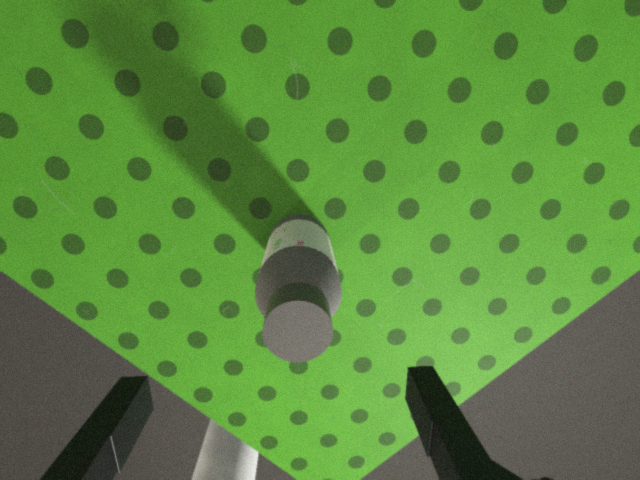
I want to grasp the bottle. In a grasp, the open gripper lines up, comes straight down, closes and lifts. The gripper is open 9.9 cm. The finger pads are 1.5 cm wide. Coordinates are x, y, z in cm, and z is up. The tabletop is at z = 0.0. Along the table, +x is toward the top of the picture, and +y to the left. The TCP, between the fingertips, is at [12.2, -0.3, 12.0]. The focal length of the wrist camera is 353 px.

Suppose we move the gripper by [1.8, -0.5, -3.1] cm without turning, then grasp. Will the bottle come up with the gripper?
Yes
